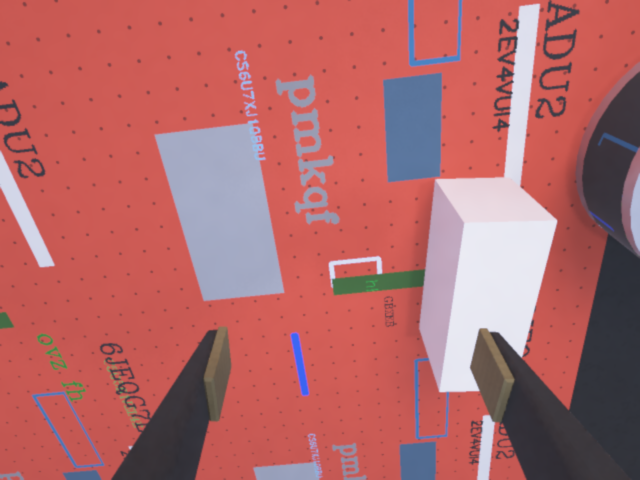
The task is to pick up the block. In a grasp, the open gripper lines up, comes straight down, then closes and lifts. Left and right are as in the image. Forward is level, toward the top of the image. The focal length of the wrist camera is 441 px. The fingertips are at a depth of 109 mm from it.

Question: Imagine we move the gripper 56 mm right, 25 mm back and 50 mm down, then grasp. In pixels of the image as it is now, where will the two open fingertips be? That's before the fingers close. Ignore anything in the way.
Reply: [410, 303] and [570, 305]

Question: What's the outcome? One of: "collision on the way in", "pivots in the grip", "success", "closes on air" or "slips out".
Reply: success

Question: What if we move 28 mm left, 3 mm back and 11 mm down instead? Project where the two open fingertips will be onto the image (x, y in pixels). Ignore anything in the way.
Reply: [134, 325] and [357, 326]

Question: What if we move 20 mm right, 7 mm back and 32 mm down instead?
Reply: [312, 293] and [499, 295]

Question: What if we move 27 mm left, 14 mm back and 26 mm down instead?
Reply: [159, 323] and [352, 324]

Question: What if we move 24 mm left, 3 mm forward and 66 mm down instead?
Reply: [195, 218] and [356, 219]
